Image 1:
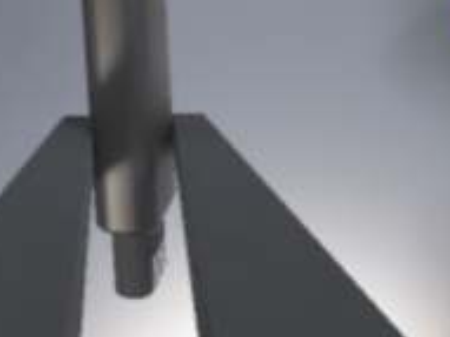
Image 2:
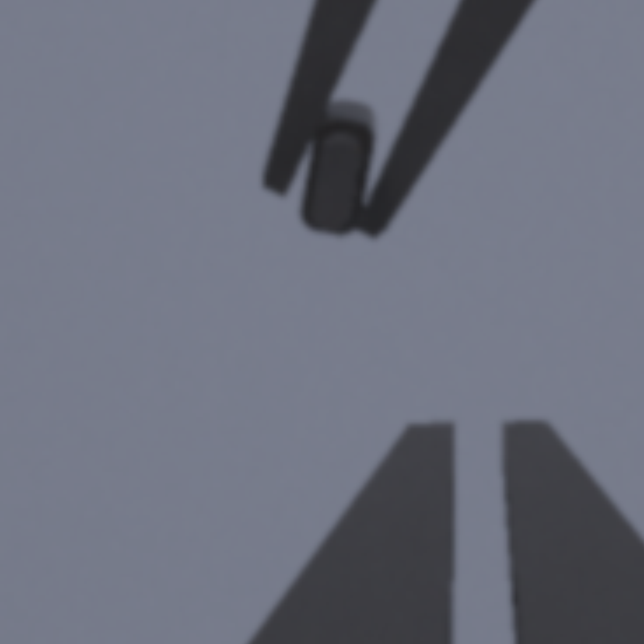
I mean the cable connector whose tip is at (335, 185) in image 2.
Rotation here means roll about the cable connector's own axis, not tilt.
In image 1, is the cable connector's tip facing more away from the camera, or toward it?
away
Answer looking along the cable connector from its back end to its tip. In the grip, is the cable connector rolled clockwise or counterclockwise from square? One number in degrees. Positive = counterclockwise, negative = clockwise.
-14
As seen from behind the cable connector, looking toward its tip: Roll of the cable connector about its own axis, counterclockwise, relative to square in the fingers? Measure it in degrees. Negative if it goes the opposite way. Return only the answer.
-14
